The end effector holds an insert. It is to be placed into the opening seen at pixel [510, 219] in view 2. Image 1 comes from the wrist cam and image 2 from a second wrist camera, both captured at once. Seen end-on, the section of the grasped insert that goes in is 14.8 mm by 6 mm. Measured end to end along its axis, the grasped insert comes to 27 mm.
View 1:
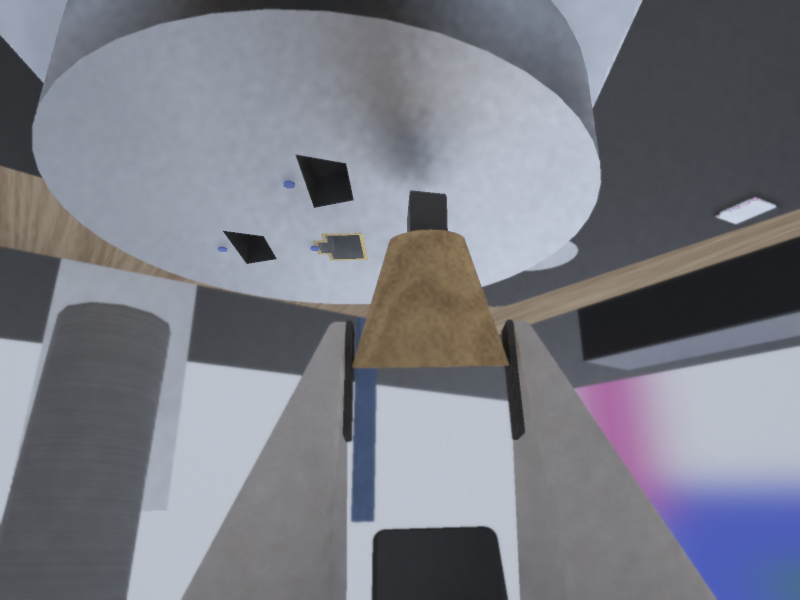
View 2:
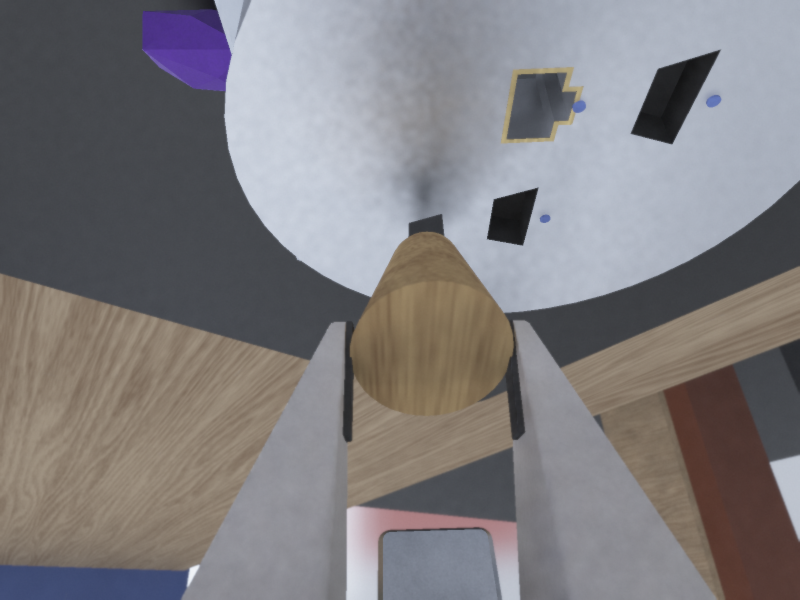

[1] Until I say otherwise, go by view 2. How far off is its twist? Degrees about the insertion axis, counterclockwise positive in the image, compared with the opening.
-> -2
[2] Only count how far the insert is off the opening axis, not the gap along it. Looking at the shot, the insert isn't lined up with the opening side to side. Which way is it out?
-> Left
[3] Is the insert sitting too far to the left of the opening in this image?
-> Yes
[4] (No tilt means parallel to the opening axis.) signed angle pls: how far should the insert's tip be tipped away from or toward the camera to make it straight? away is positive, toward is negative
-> -12°
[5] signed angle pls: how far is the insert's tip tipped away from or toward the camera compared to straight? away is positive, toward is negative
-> +12°
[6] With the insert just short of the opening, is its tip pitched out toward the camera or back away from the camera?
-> Back away from the camera
